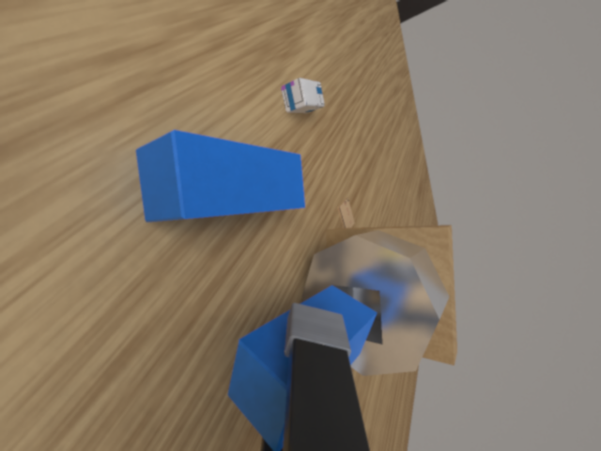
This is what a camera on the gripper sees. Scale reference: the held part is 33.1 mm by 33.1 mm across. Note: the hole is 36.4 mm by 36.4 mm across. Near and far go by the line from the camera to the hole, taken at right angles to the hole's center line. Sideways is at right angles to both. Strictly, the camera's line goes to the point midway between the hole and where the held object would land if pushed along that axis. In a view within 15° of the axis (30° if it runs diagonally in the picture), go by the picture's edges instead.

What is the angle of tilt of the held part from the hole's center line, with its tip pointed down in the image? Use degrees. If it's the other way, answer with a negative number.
-1
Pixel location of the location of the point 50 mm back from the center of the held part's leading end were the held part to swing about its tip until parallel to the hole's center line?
(302, 353)
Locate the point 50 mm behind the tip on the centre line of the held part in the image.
(301, 357)
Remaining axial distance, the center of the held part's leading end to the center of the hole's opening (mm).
12.7 mm
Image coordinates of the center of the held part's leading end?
(346, 318)
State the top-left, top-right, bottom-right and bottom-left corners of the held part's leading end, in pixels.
(333, 286), (375, 312), (359, 351), (321, 323)
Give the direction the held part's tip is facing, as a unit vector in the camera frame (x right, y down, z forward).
[0.61, -0.11, 0.79]
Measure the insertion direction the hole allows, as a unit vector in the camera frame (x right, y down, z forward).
[0.59, -0.06, 0.80]
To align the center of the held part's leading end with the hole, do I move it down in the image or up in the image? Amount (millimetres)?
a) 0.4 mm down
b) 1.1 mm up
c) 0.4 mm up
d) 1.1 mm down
d
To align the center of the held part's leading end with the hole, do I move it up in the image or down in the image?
Down
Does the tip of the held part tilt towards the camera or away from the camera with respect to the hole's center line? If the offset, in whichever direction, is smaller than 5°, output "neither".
neither
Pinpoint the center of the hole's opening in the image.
(355, 313)
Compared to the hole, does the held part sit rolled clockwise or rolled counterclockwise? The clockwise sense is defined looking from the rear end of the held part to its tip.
Clockwise
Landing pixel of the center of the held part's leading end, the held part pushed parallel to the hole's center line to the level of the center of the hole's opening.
(354, 311)
